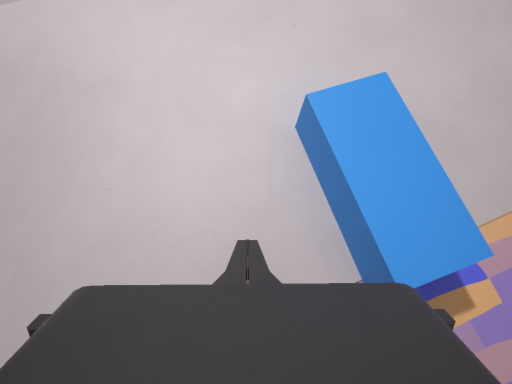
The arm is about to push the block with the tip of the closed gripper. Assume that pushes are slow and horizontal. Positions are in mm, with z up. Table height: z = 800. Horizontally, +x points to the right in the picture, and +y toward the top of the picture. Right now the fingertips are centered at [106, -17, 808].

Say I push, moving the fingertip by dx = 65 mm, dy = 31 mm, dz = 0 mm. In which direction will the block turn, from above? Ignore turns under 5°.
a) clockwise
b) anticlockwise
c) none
c

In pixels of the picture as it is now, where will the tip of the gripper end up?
[356, 192]

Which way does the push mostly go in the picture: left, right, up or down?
right

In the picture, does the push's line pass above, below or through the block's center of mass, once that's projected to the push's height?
Through it

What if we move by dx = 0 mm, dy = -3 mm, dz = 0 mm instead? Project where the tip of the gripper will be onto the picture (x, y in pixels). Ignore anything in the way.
[247, 250]

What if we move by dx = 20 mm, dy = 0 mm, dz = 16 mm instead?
[287, 242]

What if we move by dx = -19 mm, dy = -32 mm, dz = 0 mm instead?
[209, 307]

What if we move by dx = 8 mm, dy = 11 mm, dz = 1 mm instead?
[261, 224]

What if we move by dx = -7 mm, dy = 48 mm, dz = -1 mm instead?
[236, 165]
